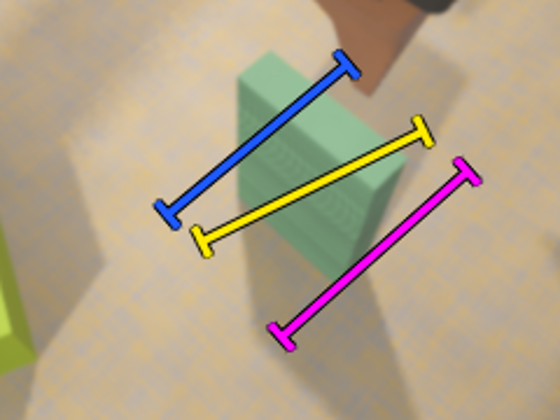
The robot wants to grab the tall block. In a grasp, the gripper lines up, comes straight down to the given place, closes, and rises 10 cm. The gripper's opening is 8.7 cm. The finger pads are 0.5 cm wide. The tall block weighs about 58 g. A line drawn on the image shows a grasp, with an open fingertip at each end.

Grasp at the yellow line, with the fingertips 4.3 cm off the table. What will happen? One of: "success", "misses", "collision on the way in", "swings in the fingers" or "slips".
success
